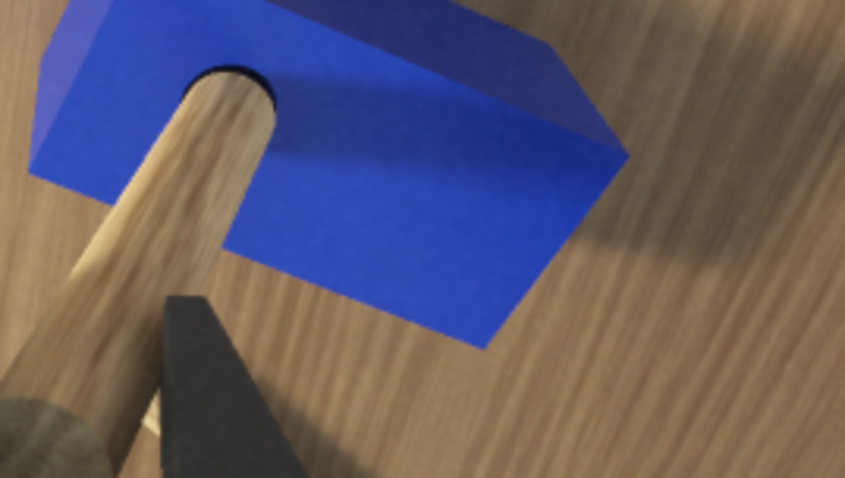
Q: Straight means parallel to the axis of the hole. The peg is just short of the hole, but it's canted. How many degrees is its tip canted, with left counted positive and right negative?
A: -15°
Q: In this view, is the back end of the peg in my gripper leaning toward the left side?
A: Yes
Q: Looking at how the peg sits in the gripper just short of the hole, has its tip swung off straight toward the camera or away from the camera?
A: Its tip has swung 9° away from the camera.
